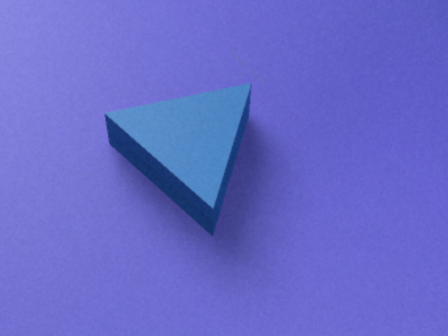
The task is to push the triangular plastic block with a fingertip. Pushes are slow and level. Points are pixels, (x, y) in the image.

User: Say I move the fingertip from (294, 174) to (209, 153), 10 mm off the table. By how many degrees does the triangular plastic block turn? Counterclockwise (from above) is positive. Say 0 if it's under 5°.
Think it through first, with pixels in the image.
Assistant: In the image, it goes mostly left.
The center of mass is at (189, 148).
The push's line passes through the center of mass.
Pushing left, through the center of mass, slides it with almost no turn.
Answer: 0
